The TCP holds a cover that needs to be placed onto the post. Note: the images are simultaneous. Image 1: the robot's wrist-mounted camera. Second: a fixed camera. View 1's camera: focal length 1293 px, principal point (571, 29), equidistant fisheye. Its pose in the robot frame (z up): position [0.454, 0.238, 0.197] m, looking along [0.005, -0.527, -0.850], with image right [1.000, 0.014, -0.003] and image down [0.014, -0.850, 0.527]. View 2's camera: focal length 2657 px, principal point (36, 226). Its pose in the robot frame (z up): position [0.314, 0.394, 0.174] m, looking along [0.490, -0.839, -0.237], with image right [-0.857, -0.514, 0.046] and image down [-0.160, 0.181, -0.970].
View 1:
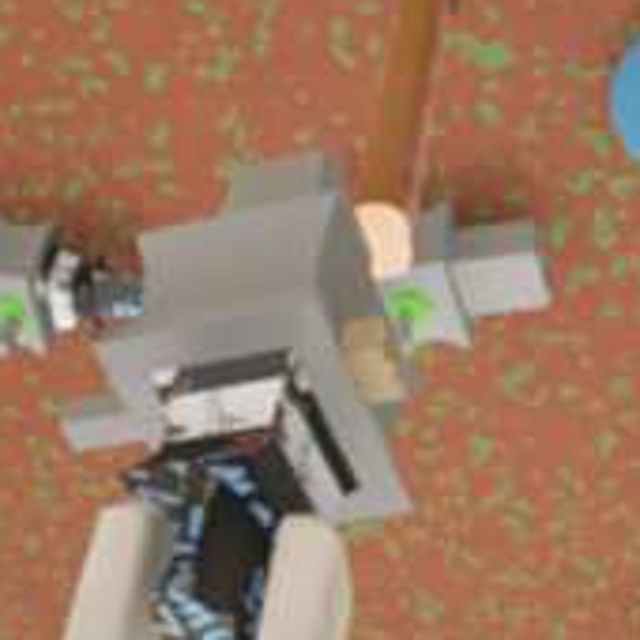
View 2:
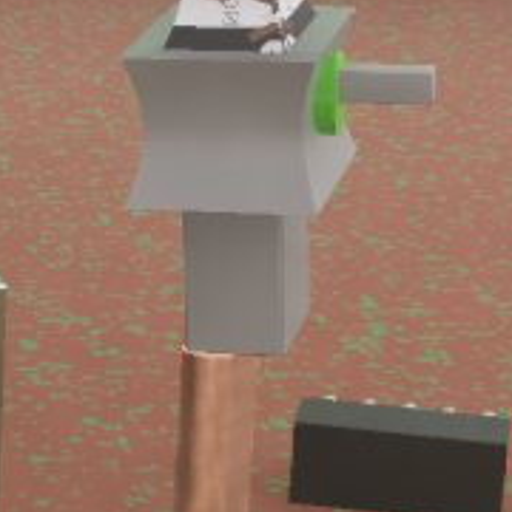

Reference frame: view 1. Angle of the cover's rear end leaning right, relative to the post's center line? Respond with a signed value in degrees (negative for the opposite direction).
1
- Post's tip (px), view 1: (379, 241)
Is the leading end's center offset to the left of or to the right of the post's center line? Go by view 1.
Left
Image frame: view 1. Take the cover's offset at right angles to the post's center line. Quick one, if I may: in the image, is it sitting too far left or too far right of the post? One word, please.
left
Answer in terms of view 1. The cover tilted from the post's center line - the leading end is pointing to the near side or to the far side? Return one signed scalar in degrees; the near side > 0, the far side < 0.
-6
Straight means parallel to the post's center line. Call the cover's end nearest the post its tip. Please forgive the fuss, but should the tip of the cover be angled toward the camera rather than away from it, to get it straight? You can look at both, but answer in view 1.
Yes
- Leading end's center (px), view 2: (248, 331)
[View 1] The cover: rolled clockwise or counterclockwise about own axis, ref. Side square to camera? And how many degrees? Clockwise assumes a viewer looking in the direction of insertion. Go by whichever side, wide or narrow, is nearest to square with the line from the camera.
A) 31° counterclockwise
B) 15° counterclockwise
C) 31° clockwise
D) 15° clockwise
A
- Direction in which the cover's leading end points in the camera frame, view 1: [-0.04, -0.43, 0.90]
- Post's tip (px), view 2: (221, 345)
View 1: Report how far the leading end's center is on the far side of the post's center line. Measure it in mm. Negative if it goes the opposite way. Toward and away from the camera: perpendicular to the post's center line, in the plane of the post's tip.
-5
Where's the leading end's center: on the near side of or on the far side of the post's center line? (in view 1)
Near side
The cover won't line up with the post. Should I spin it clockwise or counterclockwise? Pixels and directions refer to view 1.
Spin it 16° clockwise.
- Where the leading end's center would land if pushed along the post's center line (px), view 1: (312, 187)
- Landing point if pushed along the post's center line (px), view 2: (245, 371)
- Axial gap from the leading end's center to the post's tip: 4 mm
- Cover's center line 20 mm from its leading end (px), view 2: (243, 146)
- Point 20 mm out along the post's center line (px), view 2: (233, 164)
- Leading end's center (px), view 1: (305, 214)
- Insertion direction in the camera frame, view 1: [0.00, -0.53, 0.85]
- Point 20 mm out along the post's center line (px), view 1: (355, 379)
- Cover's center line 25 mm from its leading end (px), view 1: (268, 377)
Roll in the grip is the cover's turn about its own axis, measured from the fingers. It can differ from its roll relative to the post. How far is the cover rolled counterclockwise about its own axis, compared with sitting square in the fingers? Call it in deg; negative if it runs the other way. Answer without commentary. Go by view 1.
16
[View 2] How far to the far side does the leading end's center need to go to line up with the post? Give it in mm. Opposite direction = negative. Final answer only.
9
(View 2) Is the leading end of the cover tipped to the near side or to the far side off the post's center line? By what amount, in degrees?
4° to the far side
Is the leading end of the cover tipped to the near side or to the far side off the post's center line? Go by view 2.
Far side
